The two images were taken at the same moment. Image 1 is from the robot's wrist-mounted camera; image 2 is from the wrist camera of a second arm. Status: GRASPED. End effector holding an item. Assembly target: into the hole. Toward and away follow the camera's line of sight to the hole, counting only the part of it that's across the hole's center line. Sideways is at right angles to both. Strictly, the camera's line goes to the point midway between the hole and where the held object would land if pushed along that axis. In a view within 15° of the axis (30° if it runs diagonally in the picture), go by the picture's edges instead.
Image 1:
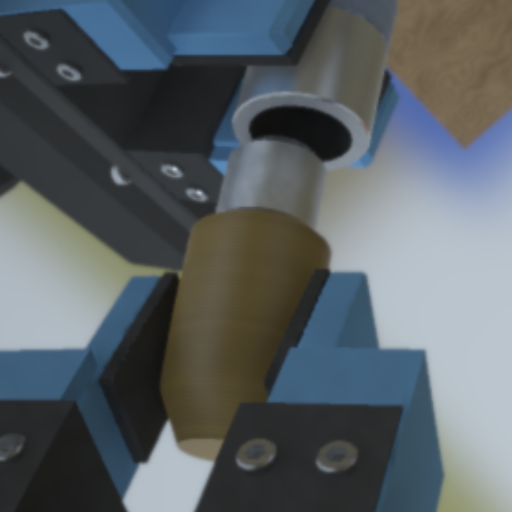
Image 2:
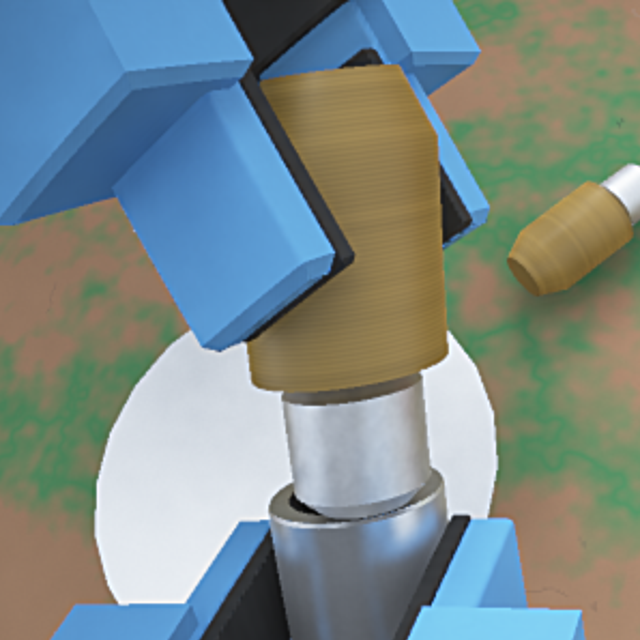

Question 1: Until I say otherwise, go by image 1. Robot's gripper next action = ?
Move the item 2.1 mm to the right and 5.0 mm toward the viewer. Then guide it straight in.
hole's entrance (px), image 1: (300, 135)
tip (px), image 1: (280, 154)
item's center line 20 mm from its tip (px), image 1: (252, 287)
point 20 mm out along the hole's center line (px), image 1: (272, 270)
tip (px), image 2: (365, 500)
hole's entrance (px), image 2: (355, 490)
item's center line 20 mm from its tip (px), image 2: (343, 302)
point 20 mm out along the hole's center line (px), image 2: (334, 300)
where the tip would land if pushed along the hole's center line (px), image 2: (366, 505)
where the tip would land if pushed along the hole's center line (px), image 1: (281, 151)
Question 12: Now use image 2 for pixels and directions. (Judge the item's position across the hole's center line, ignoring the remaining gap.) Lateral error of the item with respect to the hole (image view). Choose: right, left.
Right
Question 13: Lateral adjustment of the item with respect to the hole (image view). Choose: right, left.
Left
